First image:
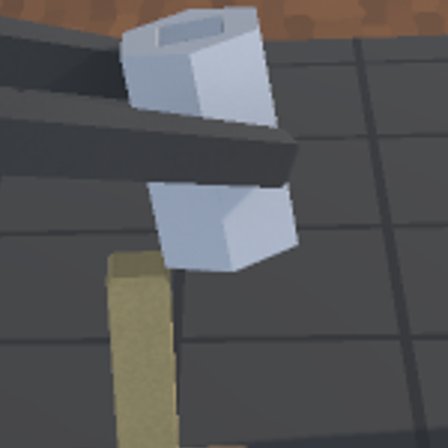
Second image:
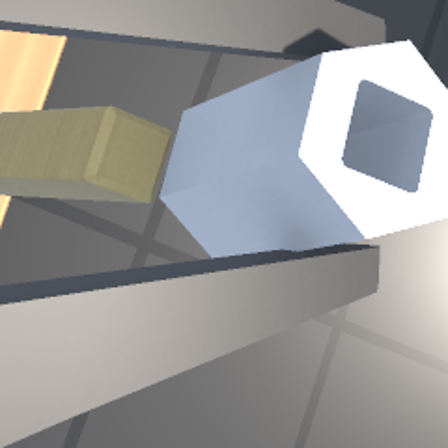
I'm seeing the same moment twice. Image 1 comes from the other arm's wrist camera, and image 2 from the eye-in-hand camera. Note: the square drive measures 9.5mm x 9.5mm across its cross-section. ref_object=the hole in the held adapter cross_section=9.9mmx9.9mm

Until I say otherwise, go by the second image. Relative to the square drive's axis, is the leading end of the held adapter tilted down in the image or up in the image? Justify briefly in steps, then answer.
Leading end at (240,180)
30 mm back along its center line: (370,141)
If it were straight, that would be at (395,184)
The difference has a component of 41.6 px up in the image
At about 9.22 px/mm, that's 41.6 / 9.22 = 4.5 mm
Its back end leans asin(4.5 / 30) = 9° that way, so its leading end points down in the image
Final answer: Down
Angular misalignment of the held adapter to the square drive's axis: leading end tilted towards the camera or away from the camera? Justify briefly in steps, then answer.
If it were straight, the held adapter would be seen about 34° from end-on
It's seen about 29° from end-on
Its back end leans 34 - 29 = 5° towards the camera, so its leading end points away from the camera
Final answer: Away
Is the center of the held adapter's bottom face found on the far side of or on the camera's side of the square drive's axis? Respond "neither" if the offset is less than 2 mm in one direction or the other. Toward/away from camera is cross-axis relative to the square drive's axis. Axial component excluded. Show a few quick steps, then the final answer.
The second image: leading end at (240,180), square drive at (133,154)
The first image: leading end at (230,242), square drive at (138,264)
Let g be the gap along the axis, d the offset away from the second image's camera, and s the offset downward in the second image
s ≈ 2.9 mm
In the second image it looks 13.1 mm out along the axis: 0.49 g + 0.87 d - 0.02 s = 13.1
In the first image it looks 2.5 mm out along the axis: 0.87 g + 0.15 d - 0.48 s = 2.5
Solving: g = 2.1 mm, d = 14.0 mm
Final answer: Far side
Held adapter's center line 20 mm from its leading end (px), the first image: (206,118)
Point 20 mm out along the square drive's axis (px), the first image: (131,144)
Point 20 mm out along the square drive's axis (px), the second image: (226,154)
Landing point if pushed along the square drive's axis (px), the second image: (230,179)
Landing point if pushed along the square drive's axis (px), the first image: (231,254)
